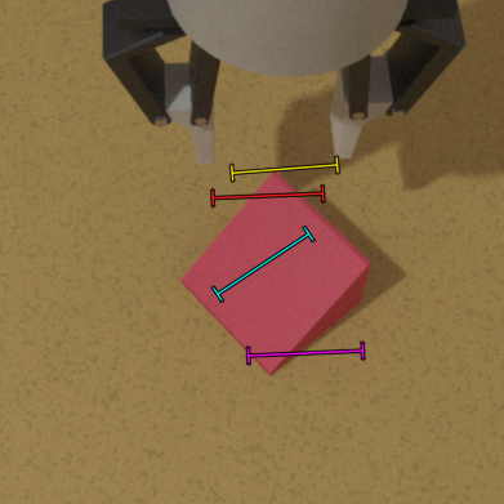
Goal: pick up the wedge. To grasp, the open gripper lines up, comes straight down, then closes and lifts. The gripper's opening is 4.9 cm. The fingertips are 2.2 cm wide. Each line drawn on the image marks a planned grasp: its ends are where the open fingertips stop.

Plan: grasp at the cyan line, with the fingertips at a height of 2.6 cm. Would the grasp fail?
Yes.
